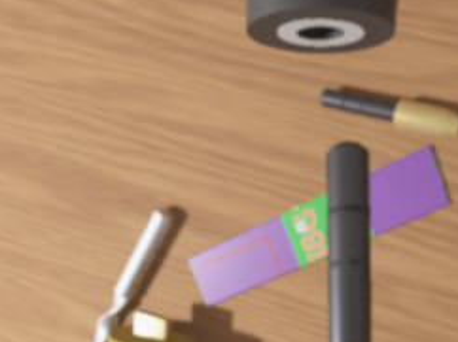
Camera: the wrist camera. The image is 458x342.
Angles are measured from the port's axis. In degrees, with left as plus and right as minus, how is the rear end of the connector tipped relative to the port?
-2°
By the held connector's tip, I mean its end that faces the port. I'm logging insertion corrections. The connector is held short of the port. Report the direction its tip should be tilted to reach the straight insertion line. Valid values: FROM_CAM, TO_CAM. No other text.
TO_CAM
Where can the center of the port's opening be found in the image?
(320, 33)
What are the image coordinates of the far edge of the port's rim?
(321, 40)
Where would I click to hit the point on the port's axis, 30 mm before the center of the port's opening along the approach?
(316, 260)
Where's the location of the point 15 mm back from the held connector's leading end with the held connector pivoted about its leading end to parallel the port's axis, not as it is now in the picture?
(344, 256)
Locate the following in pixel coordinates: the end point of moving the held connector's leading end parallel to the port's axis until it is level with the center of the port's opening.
(350, 34)
